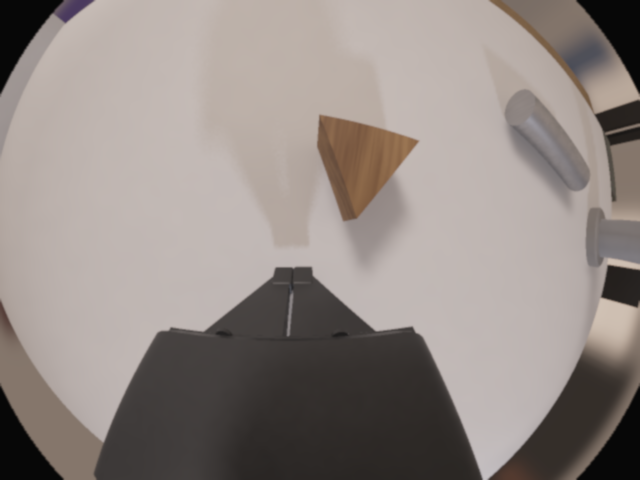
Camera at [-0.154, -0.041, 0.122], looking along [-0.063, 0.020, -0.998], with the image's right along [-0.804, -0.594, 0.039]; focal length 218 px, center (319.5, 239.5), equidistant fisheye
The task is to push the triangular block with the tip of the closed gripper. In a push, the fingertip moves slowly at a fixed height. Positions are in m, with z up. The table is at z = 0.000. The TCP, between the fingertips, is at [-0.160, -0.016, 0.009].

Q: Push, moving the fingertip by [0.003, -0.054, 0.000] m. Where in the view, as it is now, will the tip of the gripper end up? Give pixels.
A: [349, 186]

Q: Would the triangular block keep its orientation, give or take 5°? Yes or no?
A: No

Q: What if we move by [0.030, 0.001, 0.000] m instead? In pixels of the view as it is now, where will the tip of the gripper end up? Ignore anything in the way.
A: [247, 239]

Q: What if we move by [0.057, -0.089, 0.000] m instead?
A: [308, 91]
